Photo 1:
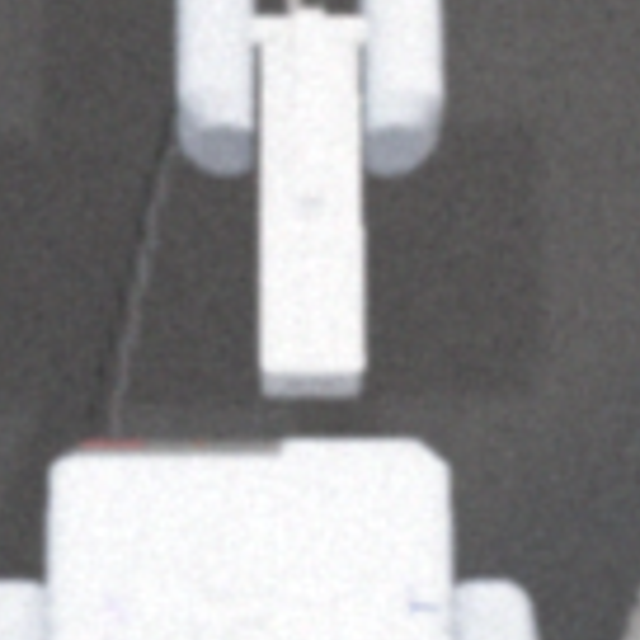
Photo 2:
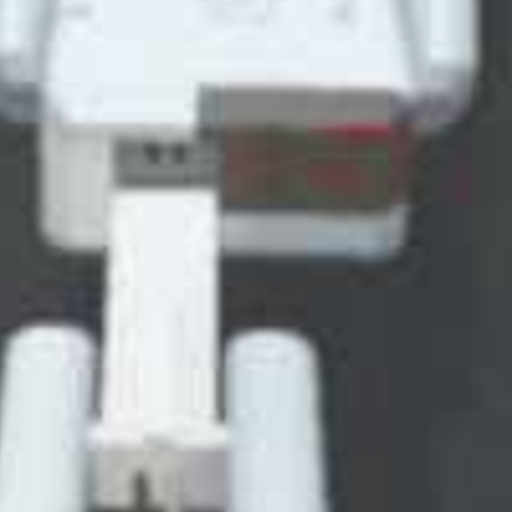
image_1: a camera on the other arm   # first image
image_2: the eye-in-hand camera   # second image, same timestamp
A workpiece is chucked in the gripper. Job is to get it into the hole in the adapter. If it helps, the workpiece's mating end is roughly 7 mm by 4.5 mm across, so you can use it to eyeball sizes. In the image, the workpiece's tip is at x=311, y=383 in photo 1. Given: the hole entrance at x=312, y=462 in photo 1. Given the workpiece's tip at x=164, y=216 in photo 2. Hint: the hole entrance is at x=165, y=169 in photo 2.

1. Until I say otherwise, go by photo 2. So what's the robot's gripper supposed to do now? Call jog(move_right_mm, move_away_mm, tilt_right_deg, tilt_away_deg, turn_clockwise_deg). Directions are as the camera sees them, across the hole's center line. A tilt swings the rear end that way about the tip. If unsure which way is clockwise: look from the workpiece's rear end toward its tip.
jog(0.0, 0.0, 0, 0, 0)
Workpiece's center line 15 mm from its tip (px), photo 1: x=309, y=199
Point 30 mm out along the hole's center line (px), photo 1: x=308, y=96
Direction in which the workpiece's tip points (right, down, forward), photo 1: [0.00, 0.95, -0.30]
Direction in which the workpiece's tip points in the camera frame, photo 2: [0.04, -0.62, 0.78]
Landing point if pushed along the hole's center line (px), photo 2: x=165, y=169
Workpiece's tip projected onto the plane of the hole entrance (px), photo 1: x=312, y=462
